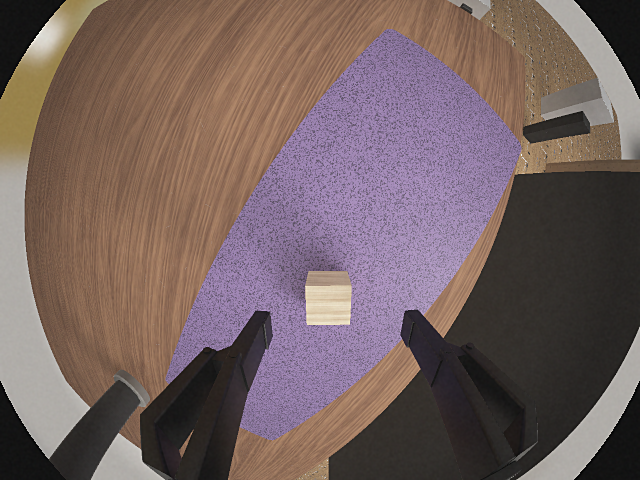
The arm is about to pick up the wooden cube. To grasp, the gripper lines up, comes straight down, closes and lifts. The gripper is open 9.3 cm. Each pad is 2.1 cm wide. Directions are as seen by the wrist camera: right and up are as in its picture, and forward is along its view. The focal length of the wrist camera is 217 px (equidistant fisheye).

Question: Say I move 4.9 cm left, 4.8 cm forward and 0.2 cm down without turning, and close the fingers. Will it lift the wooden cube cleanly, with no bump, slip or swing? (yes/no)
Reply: no

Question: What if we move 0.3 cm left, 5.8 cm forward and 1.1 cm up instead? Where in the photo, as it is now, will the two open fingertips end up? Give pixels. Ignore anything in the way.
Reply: [280, 290] and [378, 290]

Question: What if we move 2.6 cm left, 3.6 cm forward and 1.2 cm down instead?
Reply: [253, 319] and [358, 322]

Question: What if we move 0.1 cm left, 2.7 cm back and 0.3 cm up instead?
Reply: [260, 336] and [417, 334]

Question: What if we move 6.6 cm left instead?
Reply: [192, 315] and [309, 326]
